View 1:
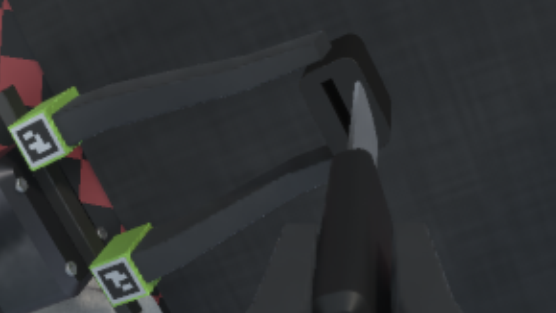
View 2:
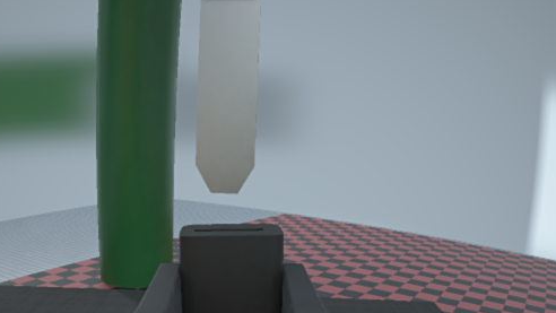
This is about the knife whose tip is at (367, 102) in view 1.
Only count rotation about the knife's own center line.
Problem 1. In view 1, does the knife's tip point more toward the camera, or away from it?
away
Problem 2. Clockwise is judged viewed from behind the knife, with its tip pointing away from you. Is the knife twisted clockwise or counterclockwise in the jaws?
counterclockwise
